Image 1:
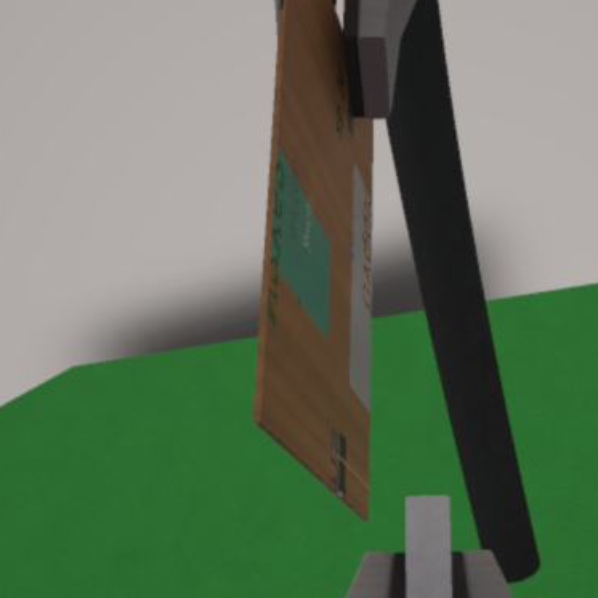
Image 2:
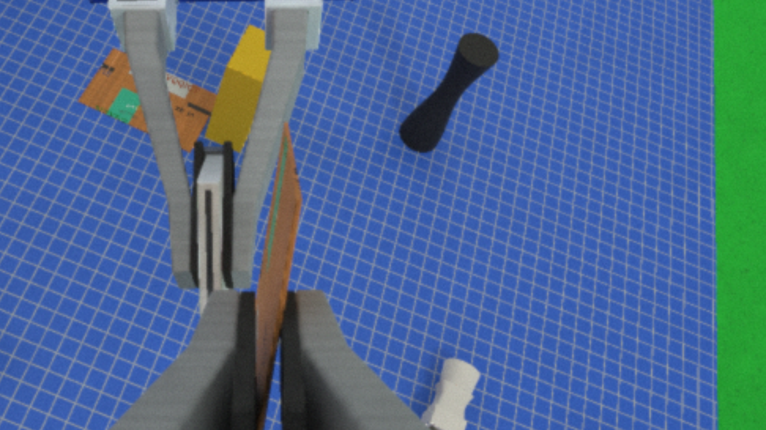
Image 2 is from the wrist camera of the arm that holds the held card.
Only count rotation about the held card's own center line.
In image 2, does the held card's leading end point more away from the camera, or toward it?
Away
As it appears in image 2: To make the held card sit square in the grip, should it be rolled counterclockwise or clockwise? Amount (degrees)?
Counterclockwise, 9.4 degrees
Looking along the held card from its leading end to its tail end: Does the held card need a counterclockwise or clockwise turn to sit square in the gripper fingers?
Clockwise
